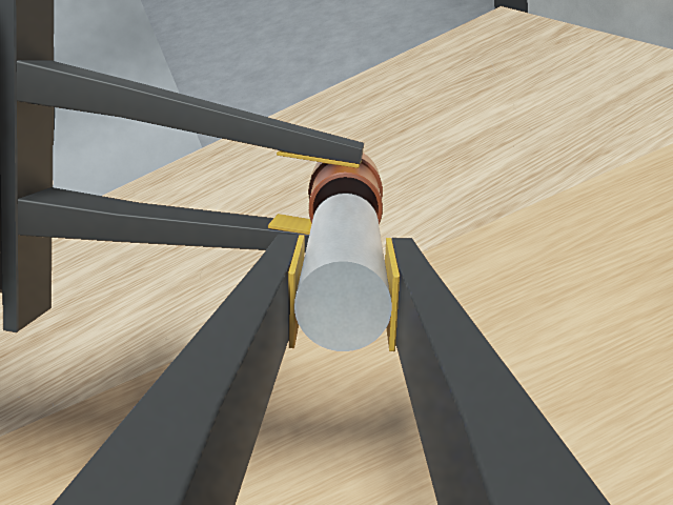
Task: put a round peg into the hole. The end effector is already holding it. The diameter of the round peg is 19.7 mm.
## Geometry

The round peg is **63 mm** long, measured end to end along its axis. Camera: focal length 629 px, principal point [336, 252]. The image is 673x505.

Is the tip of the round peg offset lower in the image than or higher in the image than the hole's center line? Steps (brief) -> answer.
Tip at [345, 226], hole at [345, 209]
Gap along the axis ≈ 11.7 mm
Pushed straight in, it lands at [345, 216]
Its miss has a component of 7.1 px toward the bottom of the picture
Scale that way ≈ 3.1 px/mm
Offset = 7.1 / 3.1 = 2.3 mm
Answer: Lower
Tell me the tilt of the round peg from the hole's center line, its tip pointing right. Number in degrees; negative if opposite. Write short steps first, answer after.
Tip at [345, 226]
50 mm back along its center line: [343, 285]
If it were straight, that would be at [345, 283]
The difference has a component of 2.0 px left
At about 4.52 px/mm, that's 2.0 / 4.52 = 0.4 mm
Its tail end leans asin(0.4 / 50) = 0° that way
Answer: 0
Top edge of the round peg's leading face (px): [345, 193]
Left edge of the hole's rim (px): [312, 209]
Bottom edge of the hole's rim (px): [345, 241]
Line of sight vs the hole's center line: 13°
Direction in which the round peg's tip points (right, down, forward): [0.02, -0.30, 0.95]
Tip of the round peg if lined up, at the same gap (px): [345, 218]
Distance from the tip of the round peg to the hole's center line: 2.3 mm
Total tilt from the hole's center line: 1°
